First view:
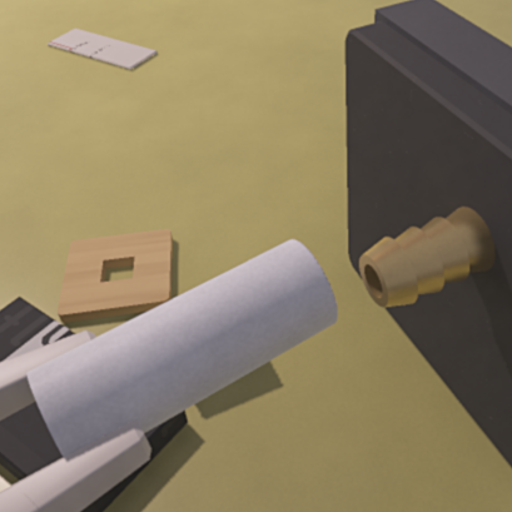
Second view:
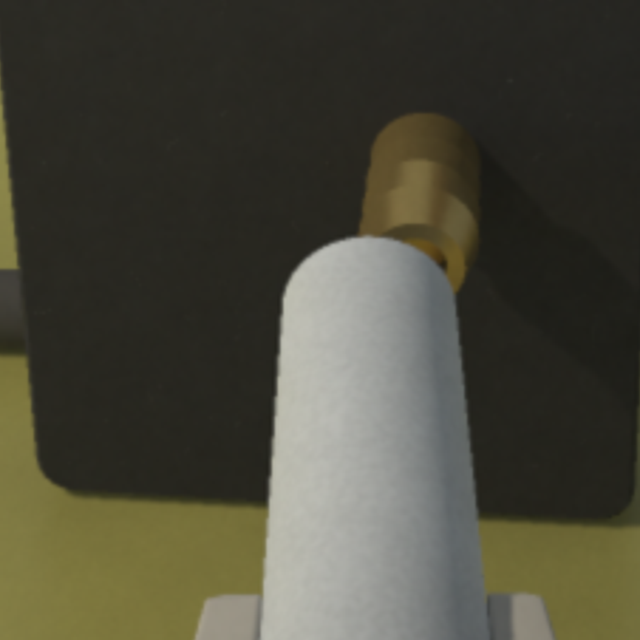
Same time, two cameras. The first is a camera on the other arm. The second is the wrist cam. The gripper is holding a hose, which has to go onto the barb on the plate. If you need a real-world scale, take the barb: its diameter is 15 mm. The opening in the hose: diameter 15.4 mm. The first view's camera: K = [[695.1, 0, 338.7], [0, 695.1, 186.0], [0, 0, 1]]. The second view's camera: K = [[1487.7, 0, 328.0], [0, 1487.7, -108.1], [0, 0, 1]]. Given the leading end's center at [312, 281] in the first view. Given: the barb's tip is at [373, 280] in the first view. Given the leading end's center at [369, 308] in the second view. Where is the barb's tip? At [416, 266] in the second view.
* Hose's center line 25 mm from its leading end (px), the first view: [202, 340]
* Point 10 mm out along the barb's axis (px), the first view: [331, 298]
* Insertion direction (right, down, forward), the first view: [0.88, -0.31, 0.37]
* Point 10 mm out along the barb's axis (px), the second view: [412, 314]
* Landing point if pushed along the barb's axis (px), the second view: [376, 252]
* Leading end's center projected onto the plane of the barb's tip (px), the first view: [361, 261]

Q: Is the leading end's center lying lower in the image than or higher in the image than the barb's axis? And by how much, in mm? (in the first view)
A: 4.7 mm higher

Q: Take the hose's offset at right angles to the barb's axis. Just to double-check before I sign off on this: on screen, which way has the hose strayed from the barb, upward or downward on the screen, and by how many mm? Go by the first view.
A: Upward, 4.7 mm

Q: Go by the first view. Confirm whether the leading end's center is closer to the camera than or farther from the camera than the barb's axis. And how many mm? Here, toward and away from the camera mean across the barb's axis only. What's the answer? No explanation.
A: 1.8 mm farther

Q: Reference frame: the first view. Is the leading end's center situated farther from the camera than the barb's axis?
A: Yes

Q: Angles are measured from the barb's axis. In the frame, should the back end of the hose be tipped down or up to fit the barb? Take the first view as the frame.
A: up

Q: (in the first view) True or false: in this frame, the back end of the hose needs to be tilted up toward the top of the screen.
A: True

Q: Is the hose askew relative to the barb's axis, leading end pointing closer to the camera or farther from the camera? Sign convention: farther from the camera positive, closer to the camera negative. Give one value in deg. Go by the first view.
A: 1

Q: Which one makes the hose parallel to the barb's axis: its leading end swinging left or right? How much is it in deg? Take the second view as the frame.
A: 5° right

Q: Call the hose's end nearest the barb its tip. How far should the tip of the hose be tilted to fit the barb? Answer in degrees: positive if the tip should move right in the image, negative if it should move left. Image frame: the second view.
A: +5°
